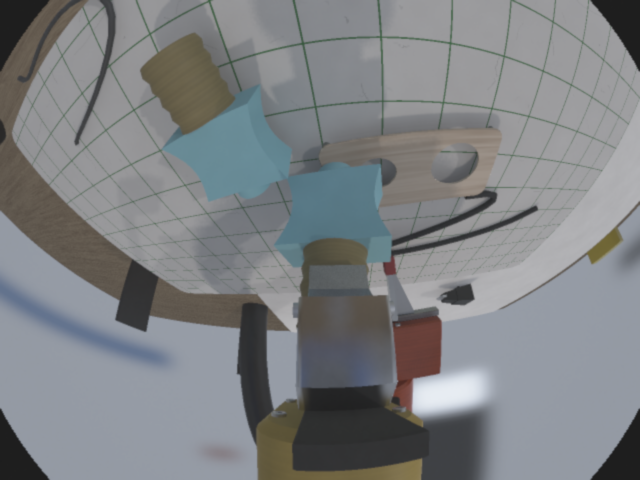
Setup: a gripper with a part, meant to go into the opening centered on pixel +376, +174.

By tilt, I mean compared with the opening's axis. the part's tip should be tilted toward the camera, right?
no
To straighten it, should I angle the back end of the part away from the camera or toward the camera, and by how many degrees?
Toward the camera, 2 degrees
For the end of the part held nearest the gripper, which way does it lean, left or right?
left
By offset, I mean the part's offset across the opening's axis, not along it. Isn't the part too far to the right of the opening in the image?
No
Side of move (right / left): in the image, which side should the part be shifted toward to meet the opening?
Right
